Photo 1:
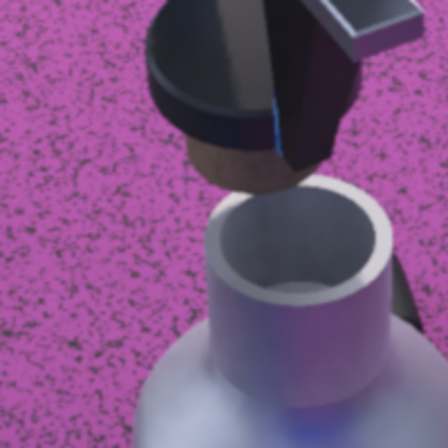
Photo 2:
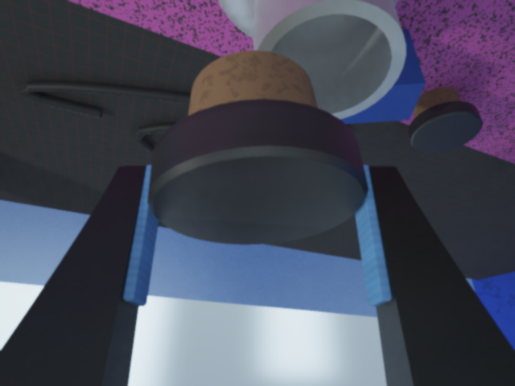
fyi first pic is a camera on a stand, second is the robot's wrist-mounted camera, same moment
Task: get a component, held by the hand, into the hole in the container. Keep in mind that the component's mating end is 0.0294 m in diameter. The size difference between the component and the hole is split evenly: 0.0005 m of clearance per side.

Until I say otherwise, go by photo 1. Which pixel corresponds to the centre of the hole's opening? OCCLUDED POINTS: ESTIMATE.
(297, 237)
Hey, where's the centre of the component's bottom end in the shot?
(256, 143)
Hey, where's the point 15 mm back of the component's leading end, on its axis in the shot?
(255, 88)
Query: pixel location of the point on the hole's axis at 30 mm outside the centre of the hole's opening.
(295, 119)
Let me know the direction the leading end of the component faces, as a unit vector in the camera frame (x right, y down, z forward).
[0.03, 0.74, 0.67]
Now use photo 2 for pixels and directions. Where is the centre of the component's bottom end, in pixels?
(252, 101)
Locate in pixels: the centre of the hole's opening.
(326, 72)
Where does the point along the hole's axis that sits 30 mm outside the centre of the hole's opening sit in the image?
(338, 176)
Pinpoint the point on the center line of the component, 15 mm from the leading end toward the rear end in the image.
(255, 155)
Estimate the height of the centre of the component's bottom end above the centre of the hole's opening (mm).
10.1
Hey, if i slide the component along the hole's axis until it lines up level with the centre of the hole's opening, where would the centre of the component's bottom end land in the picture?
(253, 70)
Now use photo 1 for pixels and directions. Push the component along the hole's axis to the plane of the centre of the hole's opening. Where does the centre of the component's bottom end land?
(258, 181)
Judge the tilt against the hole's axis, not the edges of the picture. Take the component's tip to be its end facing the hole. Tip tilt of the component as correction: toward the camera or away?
As correction, the tip should be tilted 4.2° toward the camera.
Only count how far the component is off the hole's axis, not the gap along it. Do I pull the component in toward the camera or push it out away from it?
Pull it in toward the camera, 16.5 mm.
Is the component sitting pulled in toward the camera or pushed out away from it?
Pushed out away from the camera, 16.5 mm.
